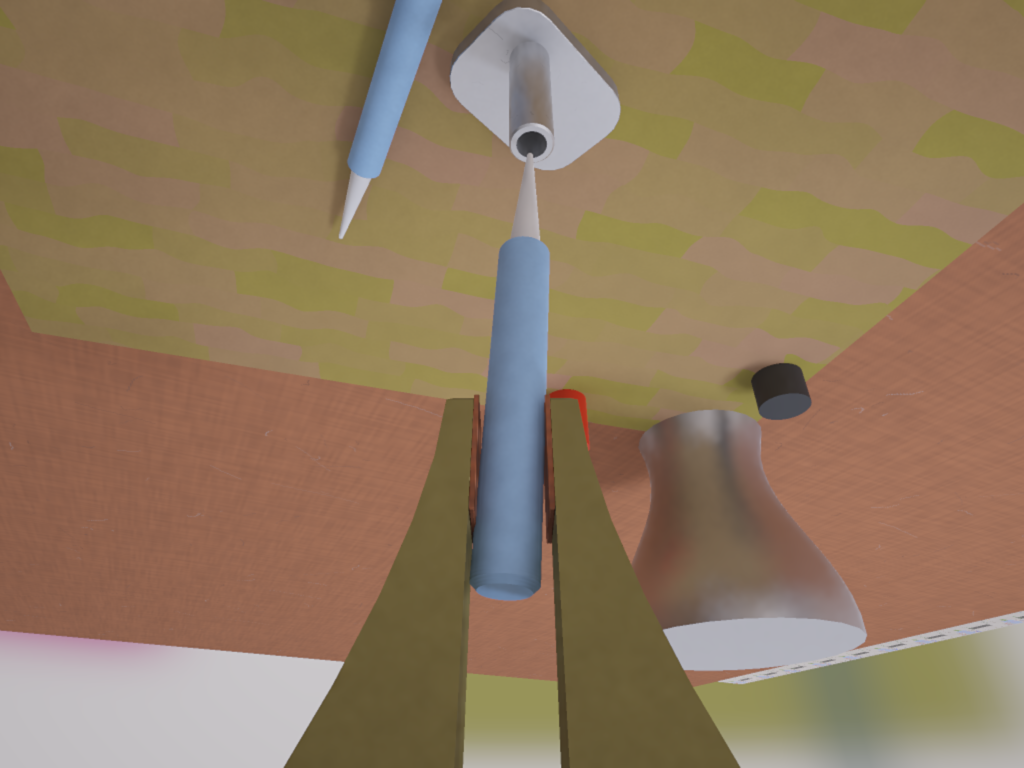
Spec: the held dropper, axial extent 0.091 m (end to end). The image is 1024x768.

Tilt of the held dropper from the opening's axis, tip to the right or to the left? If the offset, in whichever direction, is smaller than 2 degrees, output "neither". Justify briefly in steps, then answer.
Tip at (529, 155)
50 mm back along its center line: (519, 343)
If it were straight, that would be at (534, 343)
The difference has a component of 15.6 px to the left
At about 6.02 px/mm, that's 15.6 / 6.02 = 2.6 mm
Its tail end leans asin(2.6 / 50) = 3° that way, so its tip points to the right
=> Right
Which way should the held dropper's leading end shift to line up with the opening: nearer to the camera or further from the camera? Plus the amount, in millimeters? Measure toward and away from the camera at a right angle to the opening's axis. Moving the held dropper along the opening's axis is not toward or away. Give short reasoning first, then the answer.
Tip at (529, 155), opening at (531, 144)
Gap along the axis ≈ 3.0 mm
Pushed straight in, it lands at (529, 146)
Its miss has a component of 2.0 px further from the camera
Scale that way ≈ 4.09 px/mm
Offset = 2.0 / 4.09 = 0.5 mm
=> Nearer, 0.5 mm
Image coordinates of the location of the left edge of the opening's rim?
(516, 145)
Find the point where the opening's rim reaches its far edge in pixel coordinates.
(532, 158)
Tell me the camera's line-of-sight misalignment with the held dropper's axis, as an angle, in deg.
36 degrees
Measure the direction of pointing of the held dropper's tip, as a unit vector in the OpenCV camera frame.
[0.05, -0.82, 0.56]
